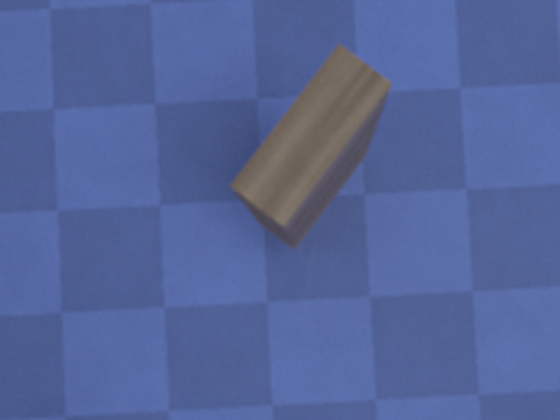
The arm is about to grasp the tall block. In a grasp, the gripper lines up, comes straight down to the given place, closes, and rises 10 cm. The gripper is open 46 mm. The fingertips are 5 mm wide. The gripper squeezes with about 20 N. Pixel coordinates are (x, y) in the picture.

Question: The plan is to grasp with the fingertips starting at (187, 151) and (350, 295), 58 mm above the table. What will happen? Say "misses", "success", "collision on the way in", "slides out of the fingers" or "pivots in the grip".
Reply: success
